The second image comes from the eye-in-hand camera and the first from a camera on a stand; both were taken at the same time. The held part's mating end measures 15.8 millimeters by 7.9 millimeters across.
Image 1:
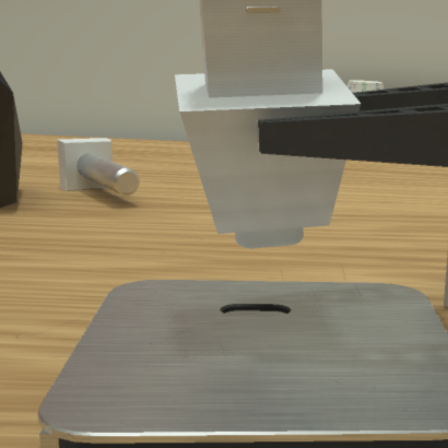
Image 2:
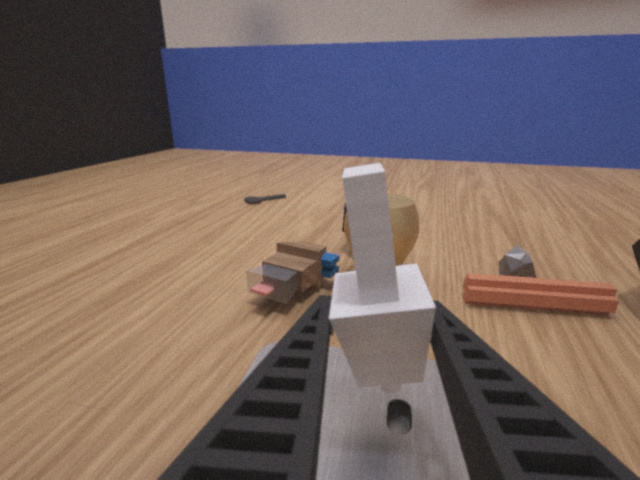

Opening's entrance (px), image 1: (255, 309)
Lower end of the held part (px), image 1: (269, 240)
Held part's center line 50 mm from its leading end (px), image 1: (260, 16)
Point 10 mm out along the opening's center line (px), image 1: (256, 270)
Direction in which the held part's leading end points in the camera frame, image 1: [-0.02, 0.88, 0.47]
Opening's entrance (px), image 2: (399, 415)
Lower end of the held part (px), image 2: (389, 379)
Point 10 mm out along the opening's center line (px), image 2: (401, 394)
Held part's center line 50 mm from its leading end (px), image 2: (372, 244)
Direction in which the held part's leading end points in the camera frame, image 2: [0.16, 0.94, 0.29]
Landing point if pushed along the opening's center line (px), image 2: (386, 419)
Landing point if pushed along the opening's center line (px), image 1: (268, 316)
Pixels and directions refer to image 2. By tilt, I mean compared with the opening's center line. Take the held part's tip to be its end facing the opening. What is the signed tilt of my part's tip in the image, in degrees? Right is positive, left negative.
10°
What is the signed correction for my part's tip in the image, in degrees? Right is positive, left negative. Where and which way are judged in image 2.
-10°
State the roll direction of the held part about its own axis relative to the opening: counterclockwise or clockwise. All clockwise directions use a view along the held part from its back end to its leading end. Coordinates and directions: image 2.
Counterclockwise
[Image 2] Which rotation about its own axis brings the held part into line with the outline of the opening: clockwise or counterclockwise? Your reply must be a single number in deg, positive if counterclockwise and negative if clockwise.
-7
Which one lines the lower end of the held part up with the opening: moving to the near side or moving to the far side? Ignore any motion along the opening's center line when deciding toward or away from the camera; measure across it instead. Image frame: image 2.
Far side
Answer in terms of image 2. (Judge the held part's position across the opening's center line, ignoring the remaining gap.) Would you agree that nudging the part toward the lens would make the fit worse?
Yes
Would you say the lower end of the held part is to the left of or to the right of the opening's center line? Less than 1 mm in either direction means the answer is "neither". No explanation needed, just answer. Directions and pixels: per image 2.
Left
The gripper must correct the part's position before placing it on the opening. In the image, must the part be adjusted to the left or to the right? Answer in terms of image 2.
To the right
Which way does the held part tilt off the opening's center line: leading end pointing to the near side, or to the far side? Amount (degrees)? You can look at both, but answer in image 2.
Near side, 3°
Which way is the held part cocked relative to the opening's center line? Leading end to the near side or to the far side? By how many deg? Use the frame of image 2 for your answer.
Near side, 3°
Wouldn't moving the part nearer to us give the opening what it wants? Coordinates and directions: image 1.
No
